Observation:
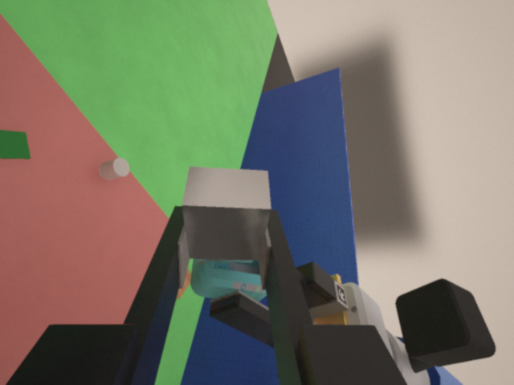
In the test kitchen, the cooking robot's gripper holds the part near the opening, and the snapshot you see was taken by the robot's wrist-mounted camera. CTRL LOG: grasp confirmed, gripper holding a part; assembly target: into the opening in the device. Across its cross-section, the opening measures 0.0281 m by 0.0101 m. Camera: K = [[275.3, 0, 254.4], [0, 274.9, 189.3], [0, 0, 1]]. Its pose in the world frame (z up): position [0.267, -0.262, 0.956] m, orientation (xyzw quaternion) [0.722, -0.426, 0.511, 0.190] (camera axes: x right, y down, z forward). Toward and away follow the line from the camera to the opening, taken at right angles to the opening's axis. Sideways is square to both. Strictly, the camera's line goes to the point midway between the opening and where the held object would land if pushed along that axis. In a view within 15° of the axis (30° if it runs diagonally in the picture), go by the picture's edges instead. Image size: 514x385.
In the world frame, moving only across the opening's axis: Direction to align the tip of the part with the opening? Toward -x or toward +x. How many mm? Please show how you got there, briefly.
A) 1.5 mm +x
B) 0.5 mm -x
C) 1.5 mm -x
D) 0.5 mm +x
Move to the right ≈ 8.5 mm, along [-0.46, -0.61, 0.65]
Move away from the viewer ≈ 6.2 mm, along [0.88, -0.43, 0.21]
x: 8.5 × -0.46 + 6.2 × 0.88 = 1.5 mm
So: A
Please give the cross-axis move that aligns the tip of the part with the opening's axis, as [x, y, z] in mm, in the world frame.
[1.6, -7.9, 6.8]
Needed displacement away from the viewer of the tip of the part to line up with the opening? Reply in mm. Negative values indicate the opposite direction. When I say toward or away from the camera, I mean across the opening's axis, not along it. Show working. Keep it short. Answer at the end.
Tip at (224, 255), opening at (242, 261)
Gap along the axis ≈ 4.2 mm
Pushed straight in, it lands at (221, 259)
Its miss has a component of 11.2 px toward the viewer
Scale that way ≈ 1.8 px/mm
Offset = 11.2 / 1.8 = 6.2 mm
So: 6.2
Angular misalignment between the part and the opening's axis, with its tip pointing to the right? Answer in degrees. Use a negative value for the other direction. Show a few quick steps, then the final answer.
Tip at (224, 255)
30 mm back along its center line: (226, 216)
If it were straight, that would be at (249, 220)
The difference has a component of 20.1 px to the left
At about 2.58 px/mm, that's 20.1 / 2.58 = 7.8 mm
Its tail end leans asin(7.8 / 30) = 15° that way, so its tip points to the right
So: 15
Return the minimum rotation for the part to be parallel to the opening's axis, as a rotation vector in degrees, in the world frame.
[17, -1, -2]
